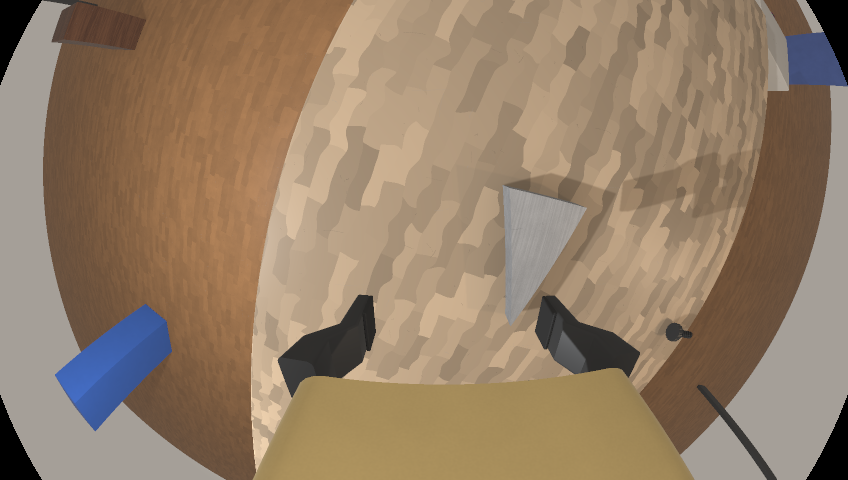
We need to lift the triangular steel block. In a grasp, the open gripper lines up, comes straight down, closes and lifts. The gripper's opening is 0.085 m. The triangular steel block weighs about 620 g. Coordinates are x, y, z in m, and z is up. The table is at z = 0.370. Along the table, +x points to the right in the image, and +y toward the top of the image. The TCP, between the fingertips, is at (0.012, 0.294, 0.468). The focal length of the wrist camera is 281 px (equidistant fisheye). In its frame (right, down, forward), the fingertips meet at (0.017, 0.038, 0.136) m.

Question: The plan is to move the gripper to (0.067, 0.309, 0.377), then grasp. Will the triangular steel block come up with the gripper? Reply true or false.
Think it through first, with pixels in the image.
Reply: Open fingertips: (465, 236) and (564, 238)
Their height above the table: 0.007 m
Way in: a finger hits the triangular steel block at (573, 230).
Answer: false

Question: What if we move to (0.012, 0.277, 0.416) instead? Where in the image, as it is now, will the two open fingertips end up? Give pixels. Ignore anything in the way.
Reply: (390, 295) and (510, 296)

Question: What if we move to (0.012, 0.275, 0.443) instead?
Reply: (384, 319) and (520, 319)

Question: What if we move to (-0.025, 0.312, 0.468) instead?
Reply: (302, 280) and (472, 286)

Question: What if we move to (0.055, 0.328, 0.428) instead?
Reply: (456, 229) and (584, 232)

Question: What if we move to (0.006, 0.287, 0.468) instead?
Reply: (364, 325) and (525, 326)

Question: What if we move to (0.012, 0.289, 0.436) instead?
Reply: (384, 294) and (520, 294)

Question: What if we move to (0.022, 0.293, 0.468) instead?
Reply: (394, 317) and (554, 315)

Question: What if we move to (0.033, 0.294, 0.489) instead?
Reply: (414, 341) and (590, 333)
